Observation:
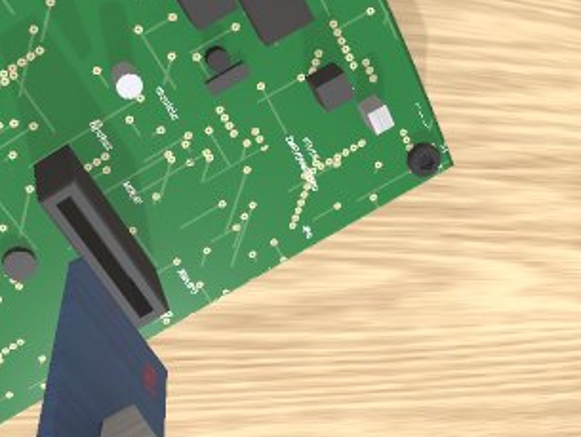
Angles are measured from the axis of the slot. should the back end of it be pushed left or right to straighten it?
right
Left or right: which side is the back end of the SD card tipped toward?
Left
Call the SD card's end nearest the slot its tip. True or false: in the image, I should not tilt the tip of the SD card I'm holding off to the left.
False
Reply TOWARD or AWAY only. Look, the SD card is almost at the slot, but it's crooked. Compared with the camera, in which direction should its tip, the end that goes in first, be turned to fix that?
AWAY
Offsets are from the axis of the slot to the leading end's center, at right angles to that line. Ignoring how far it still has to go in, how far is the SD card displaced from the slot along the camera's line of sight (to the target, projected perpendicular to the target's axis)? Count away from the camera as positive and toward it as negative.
+3 mm
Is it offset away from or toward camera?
Away
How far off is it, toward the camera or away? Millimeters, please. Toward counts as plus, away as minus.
-3 mm
